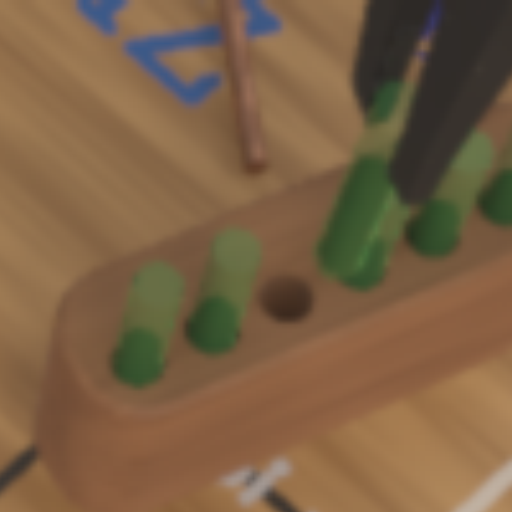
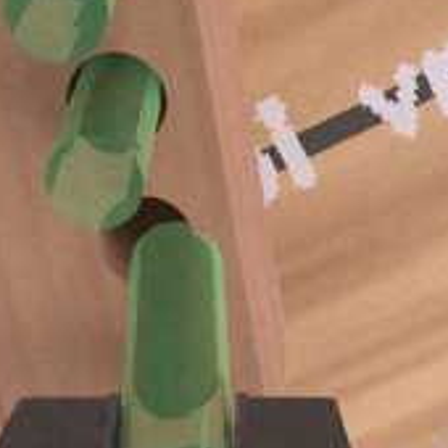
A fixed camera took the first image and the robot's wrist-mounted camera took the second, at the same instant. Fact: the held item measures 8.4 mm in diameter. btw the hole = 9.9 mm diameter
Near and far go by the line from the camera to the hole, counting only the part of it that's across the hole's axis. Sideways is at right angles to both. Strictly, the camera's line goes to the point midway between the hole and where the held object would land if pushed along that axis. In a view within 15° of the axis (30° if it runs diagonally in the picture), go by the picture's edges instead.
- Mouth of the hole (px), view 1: (286, 298)
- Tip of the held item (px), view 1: (336, 259)
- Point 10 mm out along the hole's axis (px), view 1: (298, 263)
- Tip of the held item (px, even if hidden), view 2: (176, 260)
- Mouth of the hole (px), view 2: (145, 241)
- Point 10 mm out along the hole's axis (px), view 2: (138, 281)
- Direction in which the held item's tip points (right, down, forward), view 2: [-0.05, -0.51, 0.86]
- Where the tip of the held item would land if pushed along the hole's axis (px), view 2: (184, 202)
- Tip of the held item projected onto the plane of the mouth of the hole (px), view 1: (316, 311)
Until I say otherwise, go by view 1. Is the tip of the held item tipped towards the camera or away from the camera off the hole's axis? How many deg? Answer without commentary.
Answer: Away, 2 deg
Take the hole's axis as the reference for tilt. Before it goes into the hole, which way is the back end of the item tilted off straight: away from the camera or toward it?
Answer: The back end is tilted 2° toward the camera.
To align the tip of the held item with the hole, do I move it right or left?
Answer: Left
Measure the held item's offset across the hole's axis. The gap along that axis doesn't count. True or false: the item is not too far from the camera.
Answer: True
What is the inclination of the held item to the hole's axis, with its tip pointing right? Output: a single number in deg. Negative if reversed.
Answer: -2
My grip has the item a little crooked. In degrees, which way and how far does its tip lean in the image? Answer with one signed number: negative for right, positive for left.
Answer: 2°
